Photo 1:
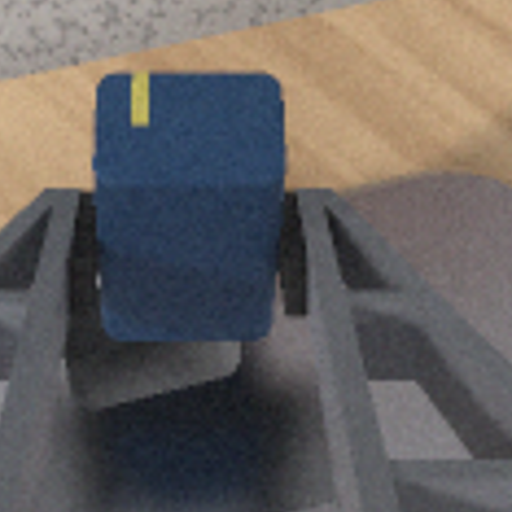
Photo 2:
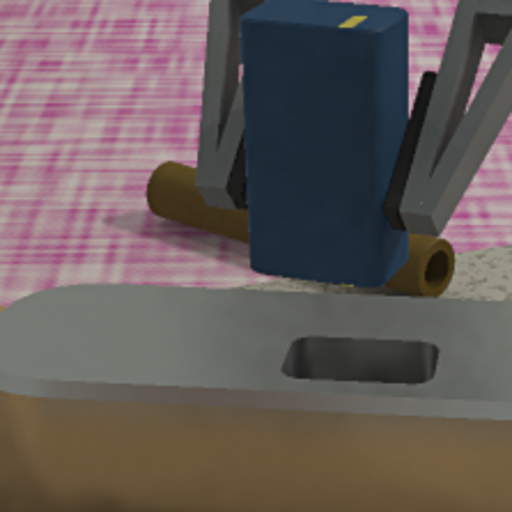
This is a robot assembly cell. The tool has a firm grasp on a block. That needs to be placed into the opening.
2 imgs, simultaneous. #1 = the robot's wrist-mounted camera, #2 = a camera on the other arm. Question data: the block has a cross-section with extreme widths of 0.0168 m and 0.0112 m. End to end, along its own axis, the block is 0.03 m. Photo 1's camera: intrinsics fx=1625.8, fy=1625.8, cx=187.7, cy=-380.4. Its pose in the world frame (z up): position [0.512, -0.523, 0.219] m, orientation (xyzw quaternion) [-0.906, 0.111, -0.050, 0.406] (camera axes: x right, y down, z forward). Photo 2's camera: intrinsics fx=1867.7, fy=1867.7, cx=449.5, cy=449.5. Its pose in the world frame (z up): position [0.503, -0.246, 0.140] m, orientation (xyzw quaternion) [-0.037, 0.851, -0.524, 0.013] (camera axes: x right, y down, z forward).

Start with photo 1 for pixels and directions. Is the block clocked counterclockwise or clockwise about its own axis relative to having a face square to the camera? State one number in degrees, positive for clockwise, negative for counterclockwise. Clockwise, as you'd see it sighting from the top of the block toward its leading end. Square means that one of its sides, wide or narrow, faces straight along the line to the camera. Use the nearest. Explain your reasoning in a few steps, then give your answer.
Across its leading end, its midline runs from (103, 286) to (271, 286)
Square to the camera, that would run from (103, 285) to (271, 287)
So it's rolled about 1° counterclockwise
So: -1
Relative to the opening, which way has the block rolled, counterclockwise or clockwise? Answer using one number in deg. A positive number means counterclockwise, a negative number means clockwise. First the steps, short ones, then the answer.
Across its leading end, its midline runs from (103, 286) to (271, 286)
Matched to the opening, that would run from (105, 306) to (268, 267)
So it's rolled about 14° clockwise
So: -14
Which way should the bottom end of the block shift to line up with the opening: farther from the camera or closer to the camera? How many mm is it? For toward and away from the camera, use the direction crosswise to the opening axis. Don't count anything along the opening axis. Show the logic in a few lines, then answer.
Photo 1: leading end at (187, 286), opening at (148, 333)
Photo 2: leading end at (329, 265), opening at (361, 359)
Let g be the gap along the axis, d the offset away from photo 1's camera, and s the offset to the right in photo 1
s ≈ 4.1 mm
In photo 1 it looks 4.1 mm out along the axis: 0.42 g + 0.91 d - 0.02 s = 4.1
In photo 2 it looks 11.0 mm out along the axis: 0.91 g - 0.38 d + 0.13 s = 11.0
Solving: g = 11.3 mm, d = -0.6 mm
So: 0.6 mm farther
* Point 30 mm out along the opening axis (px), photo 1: (143, 185)
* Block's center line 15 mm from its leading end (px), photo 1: (188, 210)
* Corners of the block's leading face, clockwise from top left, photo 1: (105, 233), (269, 233), (273, 342), (101, 342)
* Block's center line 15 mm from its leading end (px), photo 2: (327, 141)
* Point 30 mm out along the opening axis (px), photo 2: (360, 113)
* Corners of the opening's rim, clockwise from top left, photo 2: (293, 335), (441, 342), (432, 385), (277, 377)
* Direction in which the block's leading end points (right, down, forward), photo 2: [-0.01, 0.89, 0.45]
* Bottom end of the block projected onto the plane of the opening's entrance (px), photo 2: (330, 353)
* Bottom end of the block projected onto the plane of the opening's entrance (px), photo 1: (187, 337)
